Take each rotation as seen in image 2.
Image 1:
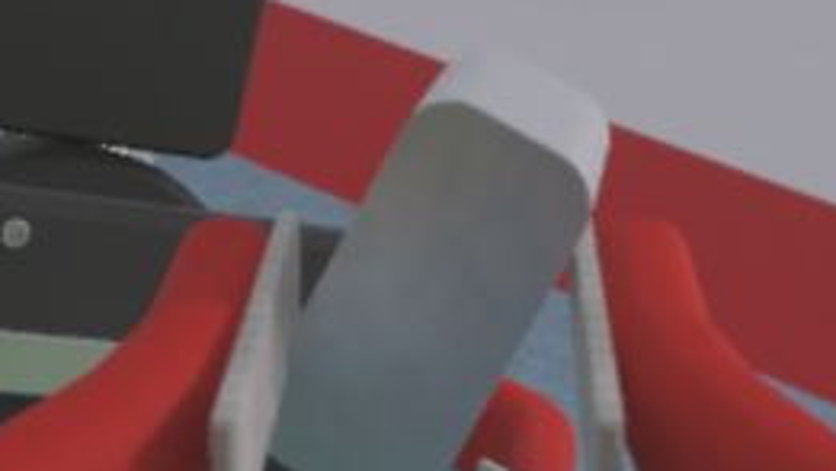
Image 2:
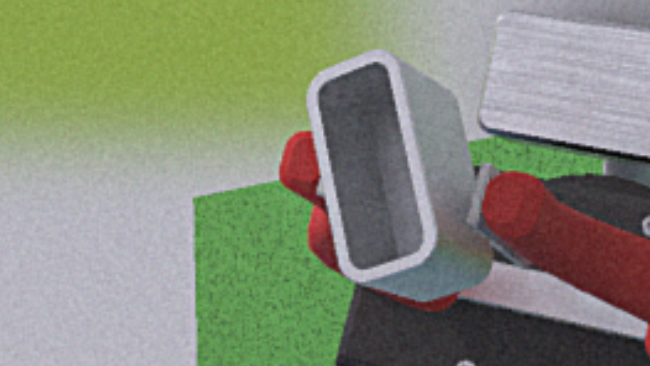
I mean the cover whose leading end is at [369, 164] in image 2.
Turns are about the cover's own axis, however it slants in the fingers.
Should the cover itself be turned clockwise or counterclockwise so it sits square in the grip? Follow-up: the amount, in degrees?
28° clockwise
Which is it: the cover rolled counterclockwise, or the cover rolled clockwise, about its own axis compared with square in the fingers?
counterclockwise
